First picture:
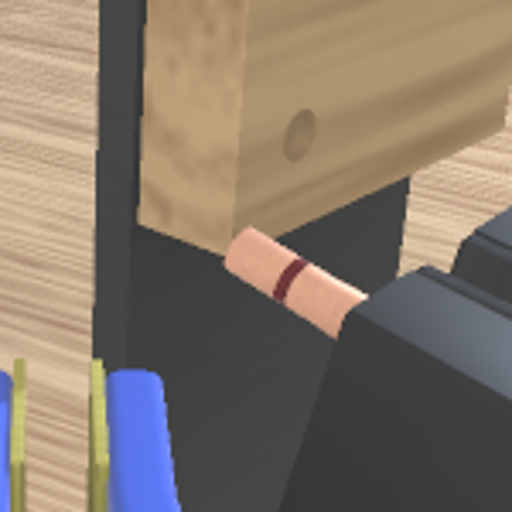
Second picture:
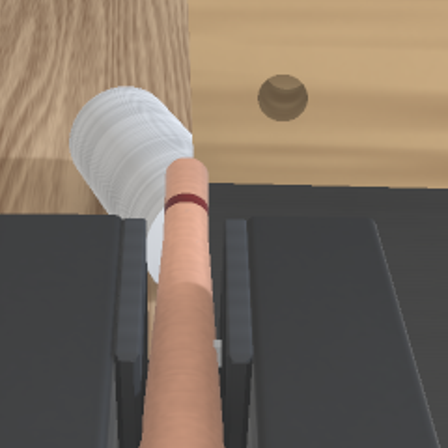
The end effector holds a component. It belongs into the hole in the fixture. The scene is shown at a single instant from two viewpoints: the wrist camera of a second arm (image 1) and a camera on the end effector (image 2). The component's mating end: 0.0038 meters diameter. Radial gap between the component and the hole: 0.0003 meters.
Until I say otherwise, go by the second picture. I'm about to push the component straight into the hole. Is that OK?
No. Swing the component's tail end 8° left and 14° closer to the camera, pivoting on its tip. Shift the component 7.0 mm right and 8.4 mm closer to the camera. Then slide it straight in.
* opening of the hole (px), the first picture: (300, 135)
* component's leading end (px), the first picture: (238, 248)
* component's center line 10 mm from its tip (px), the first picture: (341, 311)
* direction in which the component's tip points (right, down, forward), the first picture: [-0.75, -0.54, 0.38]
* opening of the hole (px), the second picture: (282, 98)
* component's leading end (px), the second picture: (186, 173)
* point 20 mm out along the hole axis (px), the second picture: (269, 203)
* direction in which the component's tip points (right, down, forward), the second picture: [0.00, -0.75, 0.66]
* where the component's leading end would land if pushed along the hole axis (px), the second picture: (188, 168)
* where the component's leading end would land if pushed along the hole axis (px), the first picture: (228, 244)
